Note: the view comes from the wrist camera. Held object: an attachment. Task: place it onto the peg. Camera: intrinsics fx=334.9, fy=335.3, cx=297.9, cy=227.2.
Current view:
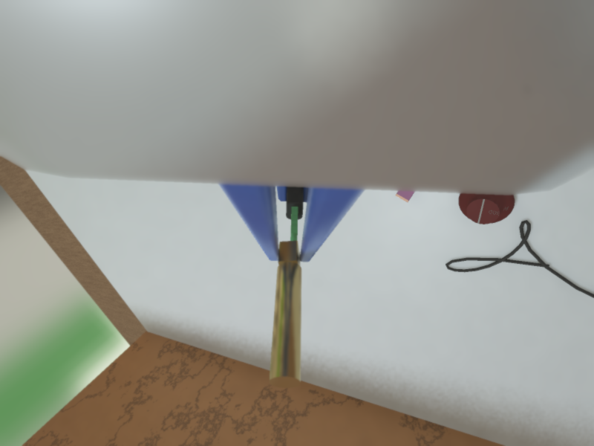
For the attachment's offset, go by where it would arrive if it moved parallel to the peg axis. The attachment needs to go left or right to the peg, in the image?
Right

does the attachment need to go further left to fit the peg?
no

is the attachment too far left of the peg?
yes

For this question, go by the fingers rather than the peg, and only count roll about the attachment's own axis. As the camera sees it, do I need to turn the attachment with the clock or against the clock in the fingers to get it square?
with

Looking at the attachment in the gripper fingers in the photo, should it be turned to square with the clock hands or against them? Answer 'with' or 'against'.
with

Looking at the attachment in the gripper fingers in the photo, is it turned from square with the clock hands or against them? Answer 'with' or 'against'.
against

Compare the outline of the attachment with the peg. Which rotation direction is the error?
Counterclockwise

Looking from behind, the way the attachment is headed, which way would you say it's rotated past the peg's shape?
Counterclockwise.
